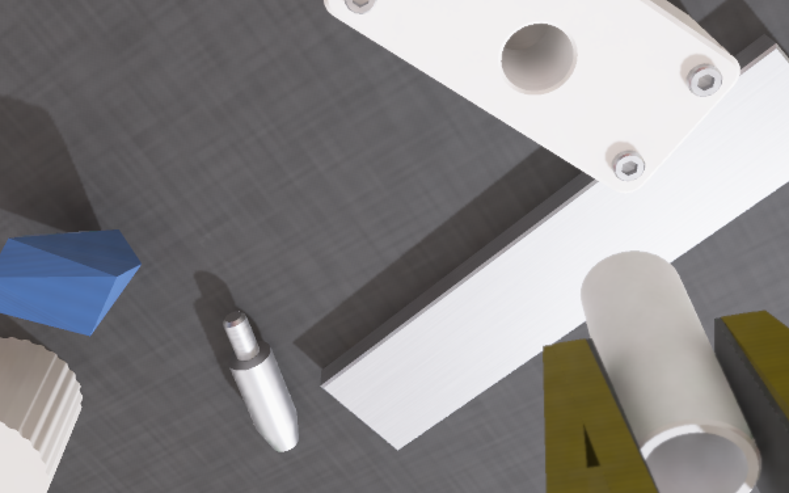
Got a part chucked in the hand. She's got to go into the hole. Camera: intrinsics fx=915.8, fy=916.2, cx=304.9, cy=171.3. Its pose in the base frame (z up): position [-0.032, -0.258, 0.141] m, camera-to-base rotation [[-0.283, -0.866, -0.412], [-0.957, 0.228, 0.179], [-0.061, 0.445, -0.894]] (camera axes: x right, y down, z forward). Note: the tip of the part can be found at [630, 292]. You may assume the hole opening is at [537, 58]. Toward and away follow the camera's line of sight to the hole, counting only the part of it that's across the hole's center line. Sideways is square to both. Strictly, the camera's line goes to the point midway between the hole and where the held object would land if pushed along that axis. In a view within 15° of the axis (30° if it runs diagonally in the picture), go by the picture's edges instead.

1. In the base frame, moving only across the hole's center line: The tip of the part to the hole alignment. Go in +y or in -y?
-y
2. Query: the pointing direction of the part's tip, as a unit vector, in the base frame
[-0.02, -0.05, -1.00]
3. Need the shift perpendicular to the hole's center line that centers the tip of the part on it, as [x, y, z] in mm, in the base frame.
[7.0, -0.6, 0.0]
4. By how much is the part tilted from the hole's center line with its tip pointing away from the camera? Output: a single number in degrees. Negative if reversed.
+2
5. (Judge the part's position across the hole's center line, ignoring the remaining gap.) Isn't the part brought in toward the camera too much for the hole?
No
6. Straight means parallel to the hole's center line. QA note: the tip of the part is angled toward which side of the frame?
Right
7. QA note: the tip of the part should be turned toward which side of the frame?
Left
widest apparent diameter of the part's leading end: 101 px
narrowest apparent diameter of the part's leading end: 81 px
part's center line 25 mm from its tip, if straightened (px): [702, 451]
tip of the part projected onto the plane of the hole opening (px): [541, 97]
